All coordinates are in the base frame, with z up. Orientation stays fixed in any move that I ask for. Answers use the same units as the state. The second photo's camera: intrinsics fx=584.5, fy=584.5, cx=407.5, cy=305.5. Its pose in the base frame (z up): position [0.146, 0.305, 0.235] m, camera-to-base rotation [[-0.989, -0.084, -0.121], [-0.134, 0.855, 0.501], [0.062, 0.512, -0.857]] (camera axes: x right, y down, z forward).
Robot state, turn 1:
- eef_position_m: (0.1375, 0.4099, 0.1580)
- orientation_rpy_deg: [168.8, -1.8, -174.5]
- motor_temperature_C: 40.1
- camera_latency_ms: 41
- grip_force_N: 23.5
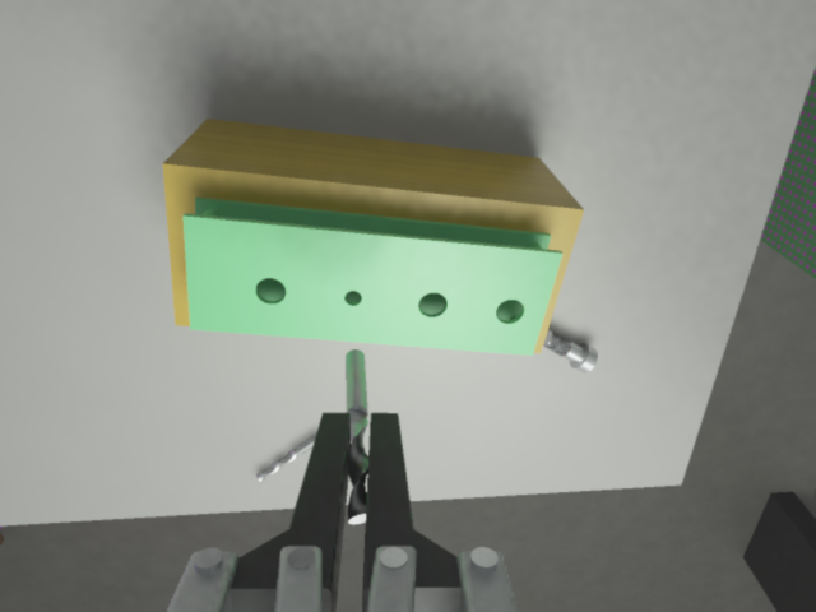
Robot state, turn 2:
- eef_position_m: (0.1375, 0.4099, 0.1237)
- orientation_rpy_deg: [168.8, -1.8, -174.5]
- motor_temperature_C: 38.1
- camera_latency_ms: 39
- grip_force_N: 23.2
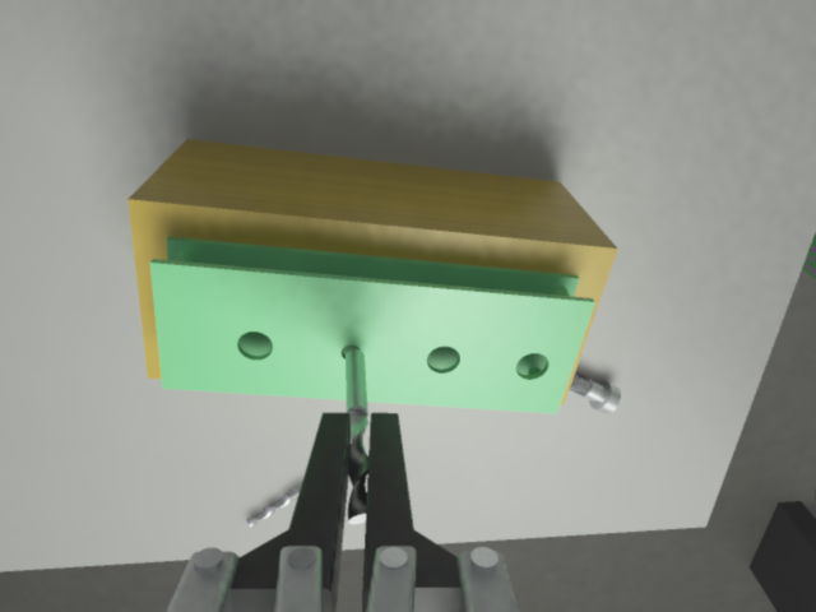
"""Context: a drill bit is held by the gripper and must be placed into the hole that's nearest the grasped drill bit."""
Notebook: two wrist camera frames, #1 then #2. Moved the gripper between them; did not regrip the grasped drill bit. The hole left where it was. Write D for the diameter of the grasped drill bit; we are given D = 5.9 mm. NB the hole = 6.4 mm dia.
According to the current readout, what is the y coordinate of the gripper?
0.4099 m
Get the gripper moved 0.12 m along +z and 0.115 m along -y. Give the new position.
(0.1375, 0.2949, 0.2437)
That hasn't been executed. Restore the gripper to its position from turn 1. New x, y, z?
(0.1375, 0.4099, 0.1580)
